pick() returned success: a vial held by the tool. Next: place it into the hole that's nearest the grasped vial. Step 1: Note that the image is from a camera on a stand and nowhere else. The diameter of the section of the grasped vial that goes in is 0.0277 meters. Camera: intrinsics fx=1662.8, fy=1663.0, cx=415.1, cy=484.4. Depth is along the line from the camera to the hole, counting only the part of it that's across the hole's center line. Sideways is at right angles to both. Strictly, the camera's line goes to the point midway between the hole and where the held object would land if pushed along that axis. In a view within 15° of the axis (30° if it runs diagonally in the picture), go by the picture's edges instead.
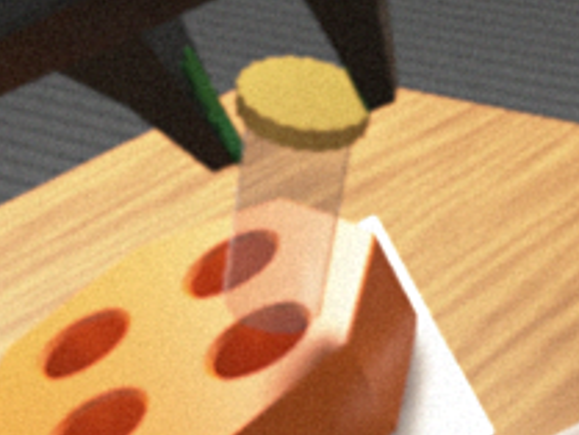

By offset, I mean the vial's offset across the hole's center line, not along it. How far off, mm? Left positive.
-9 mm
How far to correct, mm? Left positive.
9 mm
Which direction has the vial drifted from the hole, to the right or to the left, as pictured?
It has drifted to the right.
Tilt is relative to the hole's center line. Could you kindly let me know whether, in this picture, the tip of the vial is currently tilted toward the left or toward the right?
The tip is tilted toward the left.
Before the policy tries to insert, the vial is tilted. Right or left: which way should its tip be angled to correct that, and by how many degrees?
Right, 30 degrees
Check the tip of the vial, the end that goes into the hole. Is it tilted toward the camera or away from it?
Away from it
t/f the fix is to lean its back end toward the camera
false
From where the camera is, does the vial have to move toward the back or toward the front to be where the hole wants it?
back
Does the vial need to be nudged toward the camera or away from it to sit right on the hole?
Away from it
